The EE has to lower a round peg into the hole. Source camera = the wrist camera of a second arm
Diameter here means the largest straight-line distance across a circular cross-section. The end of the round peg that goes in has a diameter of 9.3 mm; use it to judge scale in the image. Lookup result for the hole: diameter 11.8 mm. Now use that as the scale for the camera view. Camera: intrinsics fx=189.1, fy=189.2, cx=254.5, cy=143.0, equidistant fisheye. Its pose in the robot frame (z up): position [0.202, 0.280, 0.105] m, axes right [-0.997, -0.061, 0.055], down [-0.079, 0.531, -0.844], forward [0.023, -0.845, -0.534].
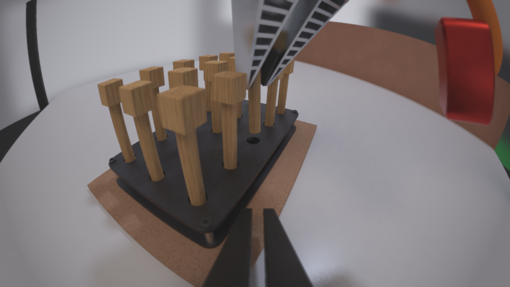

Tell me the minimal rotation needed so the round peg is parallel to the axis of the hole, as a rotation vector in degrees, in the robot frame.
[4, -4, 0]
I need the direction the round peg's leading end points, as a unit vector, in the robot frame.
[-0.06, -0.06, -1.00]
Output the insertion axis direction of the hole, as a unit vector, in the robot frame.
[0.00, 0.00, -1.00]
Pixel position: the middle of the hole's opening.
(253, 140)
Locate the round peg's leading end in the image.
(254, 130)
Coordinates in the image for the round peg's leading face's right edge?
(260, 130)
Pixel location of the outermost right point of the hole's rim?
(260, 140)
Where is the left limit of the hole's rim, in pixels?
(246, 139)
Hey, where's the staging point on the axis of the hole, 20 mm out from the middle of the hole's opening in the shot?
(254, 118)
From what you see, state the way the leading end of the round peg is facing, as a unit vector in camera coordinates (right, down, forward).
[0.01, 0.81, 0.58]
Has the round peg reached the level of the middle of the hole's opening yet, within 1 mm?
no
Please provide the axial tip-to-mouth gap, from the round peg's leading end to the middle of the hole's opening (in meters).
0.0096 m
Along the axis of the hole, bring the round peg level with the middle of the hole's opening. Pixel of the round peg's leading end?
(254, 140)
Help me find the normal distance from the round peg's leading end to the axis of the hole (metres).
0.0011 m
